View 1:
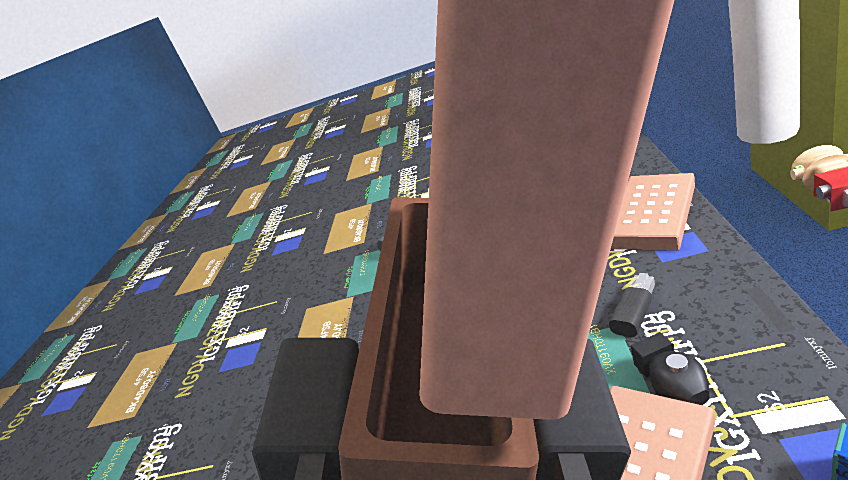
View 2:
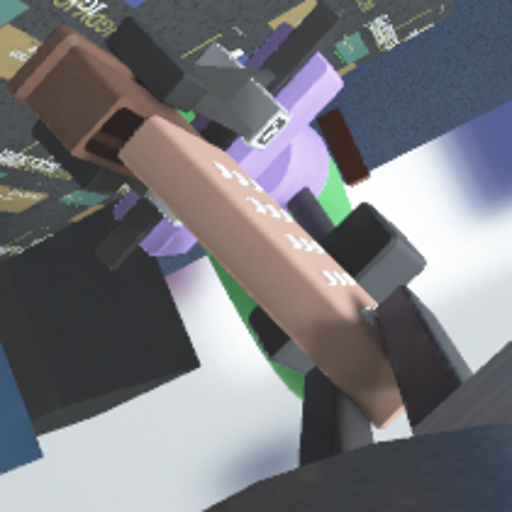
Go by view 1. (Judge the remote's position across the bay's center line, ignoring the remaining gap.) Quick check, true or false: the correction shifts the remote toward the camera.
False
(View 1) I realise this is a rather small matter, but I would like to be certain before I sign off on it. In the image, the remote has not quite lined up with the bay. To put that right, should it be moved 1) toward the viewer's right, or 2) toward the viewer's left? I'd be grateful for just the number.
2
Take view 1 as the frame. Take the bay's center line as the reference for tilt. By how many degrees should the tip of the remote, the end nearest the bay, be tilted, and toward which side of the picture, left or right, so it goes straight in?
2° to the right
